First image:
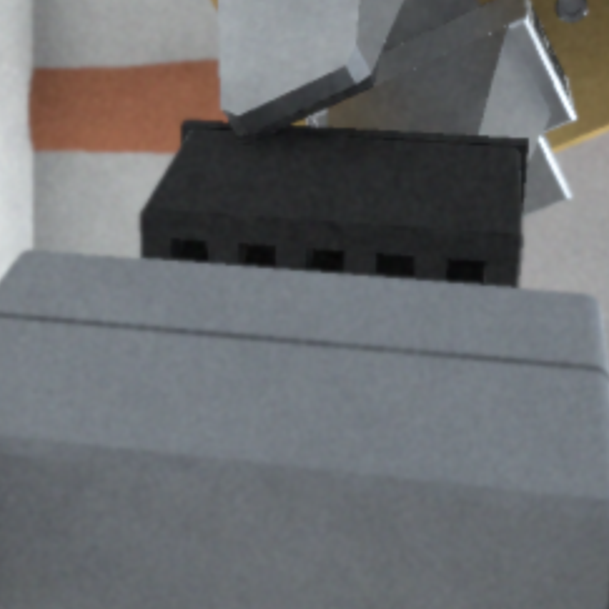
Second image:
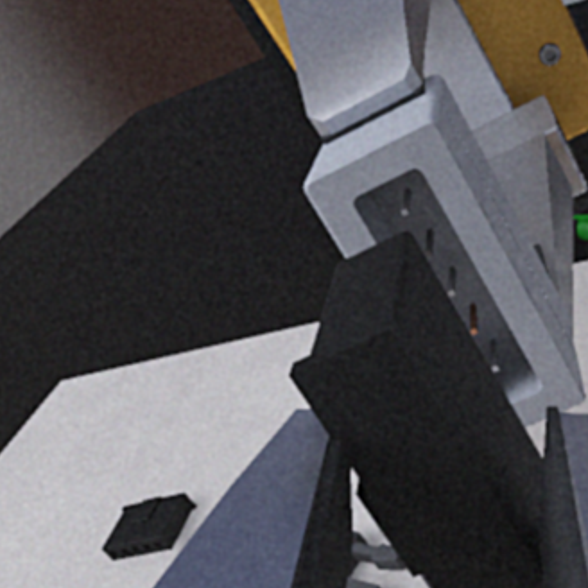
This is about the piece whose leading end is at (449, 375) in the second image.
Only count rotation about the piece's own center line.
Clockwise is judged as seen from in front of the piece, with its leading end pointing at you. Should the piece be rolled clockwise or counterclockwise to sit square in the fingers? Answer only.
counterclockwise

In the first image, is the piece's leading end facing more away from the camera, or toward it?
toward

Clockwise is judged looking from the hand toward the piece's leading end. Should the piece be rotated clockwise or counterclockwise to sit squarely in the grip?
clockwise

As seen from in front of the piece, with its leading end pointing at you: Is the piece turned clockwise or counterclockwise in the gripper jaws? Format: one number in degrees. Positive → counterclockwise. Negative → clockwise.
-28

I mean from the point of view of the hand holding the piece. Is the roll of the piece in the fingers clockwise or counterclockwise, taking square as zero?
counterclockwise
